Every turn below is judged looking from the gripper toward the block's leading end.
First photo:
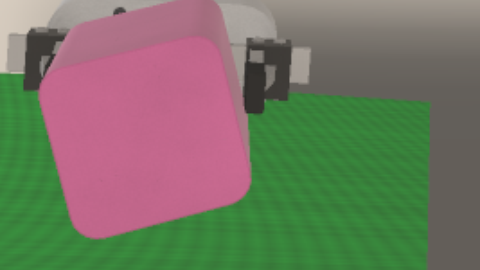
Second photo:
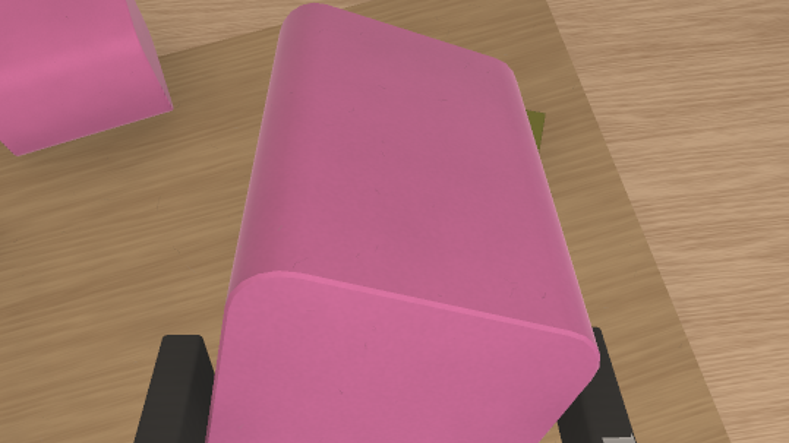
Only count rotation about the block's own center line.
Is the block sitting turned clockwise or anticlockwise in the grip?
clockwise
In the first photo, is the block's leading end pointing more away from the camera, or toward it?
toward
